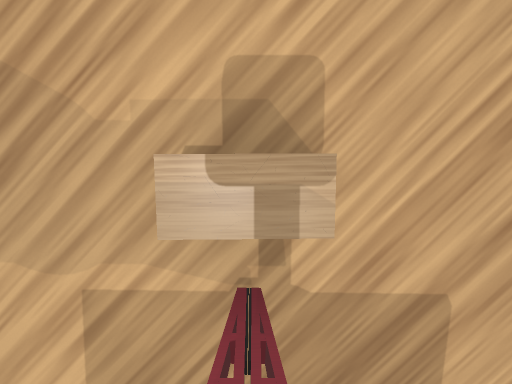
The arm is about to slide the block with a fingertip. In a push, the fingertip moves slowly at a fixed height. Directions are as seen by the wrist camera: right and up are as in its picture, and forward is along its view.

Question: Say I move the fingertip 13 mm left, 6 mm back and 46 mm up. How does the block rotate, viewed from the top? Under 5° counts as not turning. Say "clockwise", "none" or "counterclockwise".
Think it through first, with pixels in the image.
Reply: The push goes from (249, 294) to (218, 188).
In the image, it goes mostly up.
The center of mass is at (246, 190).
The push's line passes left of the center of mass.
Pushing up, left of the center of mass, turns it clockwise.
Answer: clockwise
